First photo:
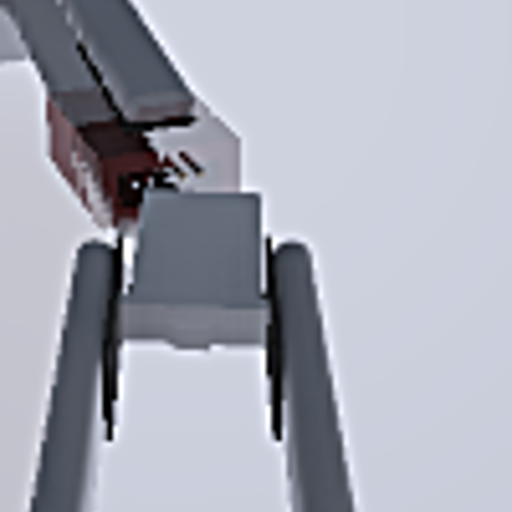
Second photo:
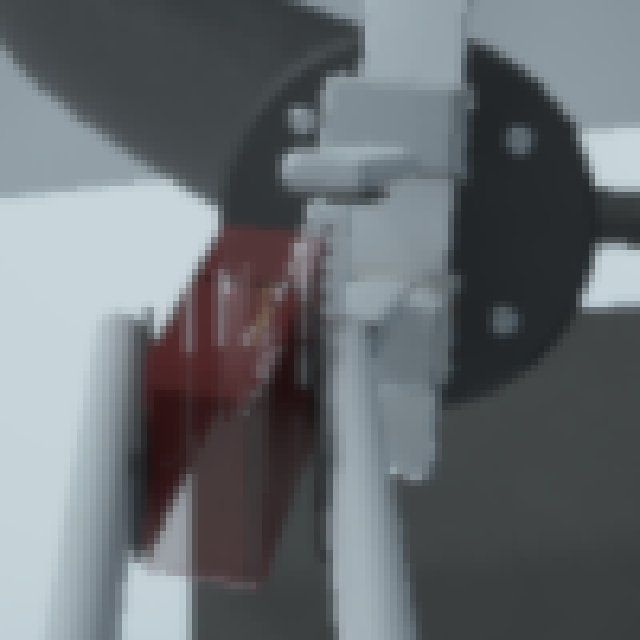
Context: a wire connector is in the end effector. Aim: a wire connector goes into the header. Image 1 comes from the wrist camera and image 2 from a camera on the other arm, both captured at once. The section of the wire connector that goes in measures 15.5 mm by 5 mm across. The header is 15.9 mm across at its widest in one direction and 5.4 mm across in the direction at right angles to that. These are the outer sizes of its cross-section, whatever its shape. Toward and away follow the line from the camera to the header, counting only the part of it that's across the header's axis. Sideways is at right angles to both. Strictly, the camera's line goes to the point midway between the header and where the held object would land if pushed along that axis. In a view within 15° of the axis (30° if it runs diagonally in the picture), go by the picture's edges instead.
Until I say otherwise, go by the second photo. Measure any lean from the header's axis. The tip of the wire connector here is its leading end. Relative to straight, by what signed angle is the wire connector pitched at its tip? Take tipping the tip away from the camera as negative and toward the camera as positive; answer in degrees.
+26°

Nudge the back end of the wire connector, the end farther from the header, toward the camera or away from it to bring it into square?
Toward the camera
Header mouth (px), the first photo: [171, 183]
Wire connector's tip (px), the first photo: [203, 206]
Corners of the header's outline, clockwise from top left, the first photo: [118, 175], [223, 158], [223, 192], [119, 209]
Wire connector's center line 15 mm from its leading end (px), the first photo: [197, 275]
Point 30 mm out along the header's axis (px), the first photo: [257, 279]
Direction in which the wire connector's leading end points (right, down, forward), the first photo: [0.07, -0.43, 0.90]
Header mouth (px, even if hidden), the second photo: [270, 324]
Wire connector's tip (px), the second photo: [324, 274]
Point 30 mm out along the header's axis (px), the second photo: [323, 206]
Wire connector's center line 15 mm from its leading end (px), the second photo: [325, 268]
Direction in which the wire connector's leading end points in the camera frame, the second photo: [-0.05, -0.08, -1.00]
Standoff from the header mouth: 14.3 mm
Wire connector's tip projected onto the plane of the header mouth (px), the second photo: [299, 335]
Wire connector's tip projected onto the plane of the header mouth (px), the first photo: [165, 165]
